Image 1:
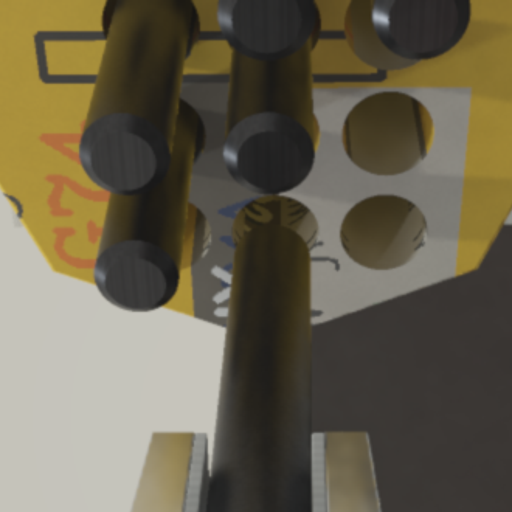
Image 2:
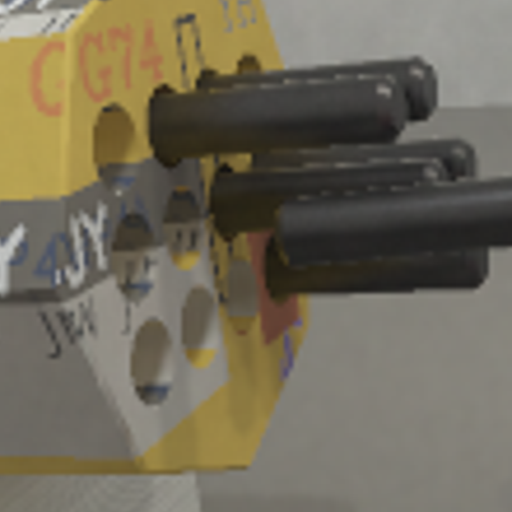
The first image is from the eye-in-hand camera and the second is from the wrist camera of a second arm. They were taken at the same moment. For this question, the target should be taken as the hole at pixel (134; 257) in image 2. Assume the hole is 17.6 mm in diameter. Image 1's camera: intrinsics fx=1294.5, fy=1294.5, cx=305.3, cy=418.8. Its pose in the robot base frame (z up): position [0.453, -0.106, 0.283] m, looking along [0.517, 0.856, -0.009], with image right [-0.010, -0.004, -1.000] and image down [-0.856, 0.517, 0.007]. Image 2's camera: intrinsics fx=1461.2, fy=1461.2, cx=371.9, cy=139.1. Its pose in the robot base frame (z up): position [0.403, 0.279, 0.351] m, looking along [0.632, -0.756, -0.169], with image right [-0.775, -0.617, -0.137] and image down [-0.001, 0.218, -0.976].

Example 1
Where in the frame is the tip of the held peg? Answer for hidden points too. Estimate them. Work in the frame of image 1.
(272, 255)
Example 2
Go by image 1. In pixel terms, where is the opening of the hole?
(275, 233)
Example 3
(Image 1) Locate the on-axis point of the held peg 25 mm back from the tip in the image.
(269, 321)
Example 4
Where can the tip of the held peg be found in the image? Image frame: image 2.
(281, 233)
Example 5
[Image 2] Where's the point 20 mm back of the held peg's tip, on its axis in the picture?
(380, 224)
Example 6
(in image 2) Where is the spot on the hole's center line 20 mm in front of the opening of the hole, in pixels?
(227, 252)
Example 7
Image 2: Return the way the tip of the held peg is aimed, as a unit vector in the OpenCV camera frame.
[-0.97, 0.11, 0.23]
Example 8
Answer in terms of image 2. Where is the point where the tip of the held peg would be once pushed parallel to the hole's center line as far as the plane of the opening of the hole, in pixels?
(162, 240)
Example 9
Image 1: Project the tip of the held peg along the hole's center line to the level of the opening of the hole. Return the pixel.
(273, 181)
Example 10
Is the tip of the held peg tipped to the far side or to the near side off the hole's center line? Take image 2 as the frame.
near side
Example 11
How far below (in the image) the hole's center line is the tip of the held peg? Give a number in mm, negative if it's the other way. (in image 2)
-3.1
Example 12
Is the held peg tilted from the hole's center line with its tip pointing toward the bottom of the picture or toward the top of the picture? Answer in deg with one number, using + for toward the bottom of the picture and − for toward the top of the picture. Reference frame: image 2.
2
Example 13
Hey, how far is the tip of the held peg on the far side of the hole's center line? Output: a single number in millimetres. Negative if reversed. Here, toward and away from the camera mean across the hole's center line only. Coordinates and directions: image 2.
11.2
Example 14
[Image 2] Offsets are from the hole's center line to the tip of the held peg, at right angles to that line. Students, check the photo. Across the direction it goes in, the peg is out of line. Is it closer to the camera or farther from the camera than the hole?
Farther
